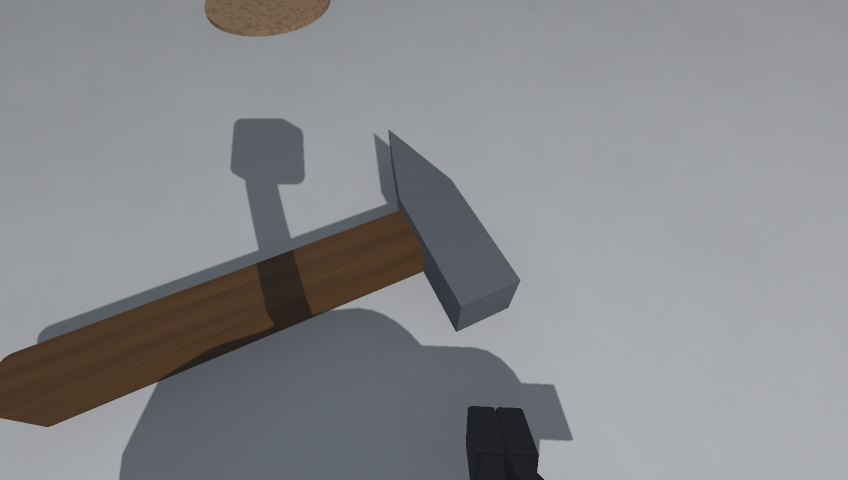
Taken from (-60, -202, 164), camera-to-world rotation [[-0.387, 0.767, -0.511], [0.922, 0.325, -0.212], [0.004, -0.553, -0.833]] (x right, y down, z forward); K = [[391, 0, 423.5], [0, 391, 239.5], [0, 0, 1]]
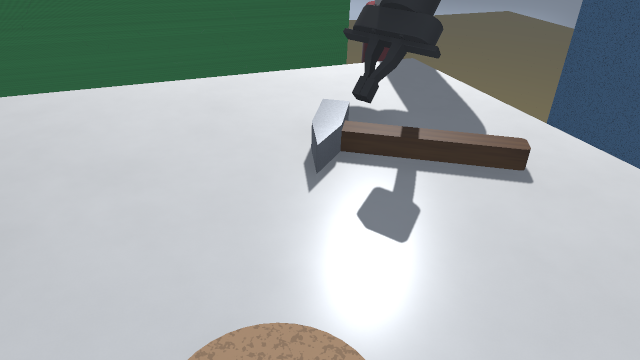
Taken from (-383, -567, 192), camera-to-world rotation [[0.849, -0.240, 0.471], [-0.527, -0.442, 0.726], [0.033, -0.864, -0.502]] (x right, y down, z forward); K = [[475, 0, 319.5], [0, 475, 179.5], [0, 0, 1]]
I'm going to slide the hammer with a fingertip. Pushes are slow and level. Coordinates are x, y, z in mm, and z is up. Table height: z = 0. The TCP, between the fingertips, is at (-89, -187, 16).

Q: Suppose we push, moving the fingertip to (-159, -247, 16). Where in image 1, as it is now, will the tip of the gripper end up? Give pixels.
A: (416, 221)

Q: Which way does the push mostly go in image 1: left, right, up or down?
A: up

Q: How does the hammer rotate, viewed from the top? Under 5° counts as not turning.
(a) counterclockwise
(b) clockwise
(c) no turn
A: c
